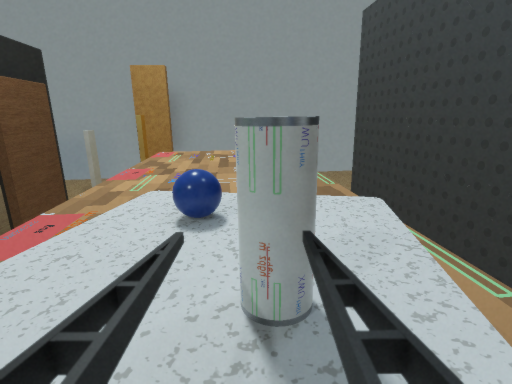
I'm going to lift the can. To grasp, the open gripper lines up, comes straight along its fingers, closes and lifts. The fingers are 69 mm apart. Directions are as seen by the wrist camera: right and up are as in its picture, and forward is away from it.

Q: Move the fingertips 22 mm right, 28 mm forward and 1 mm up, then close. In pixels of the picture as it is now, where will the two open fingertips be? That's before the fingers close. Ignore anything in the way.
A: [226, 229] and [328, 228]

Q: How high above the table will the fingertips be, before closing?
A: 61 mm

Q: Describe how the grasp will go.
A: It's held firmly, and lifts cleanly.
